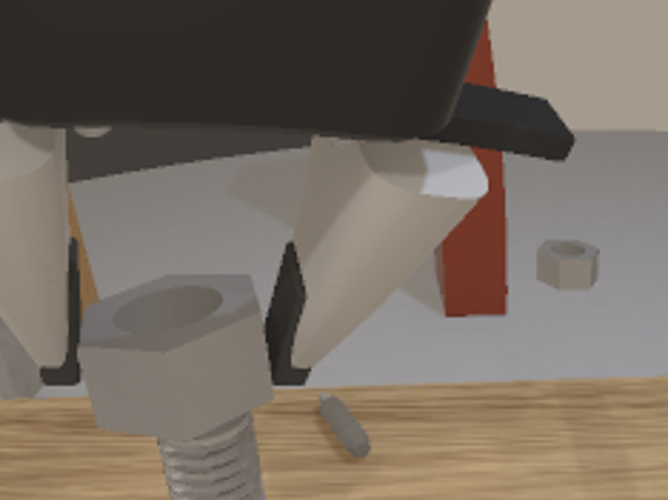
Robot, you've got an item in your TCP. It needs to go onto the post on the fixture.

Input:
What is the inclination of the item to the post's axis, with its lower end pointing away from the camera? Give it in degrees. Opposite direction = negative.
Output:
0
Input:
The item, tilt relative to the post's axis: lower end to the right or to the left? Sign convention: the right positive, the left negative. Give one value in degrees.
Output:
0
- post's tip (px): (201, 414)
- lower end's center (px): (185, 389)
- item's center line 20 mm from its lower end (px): (167, 309)
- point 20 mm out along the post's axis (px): (185, 336)
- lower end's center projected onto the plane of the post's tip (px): (191, 416)
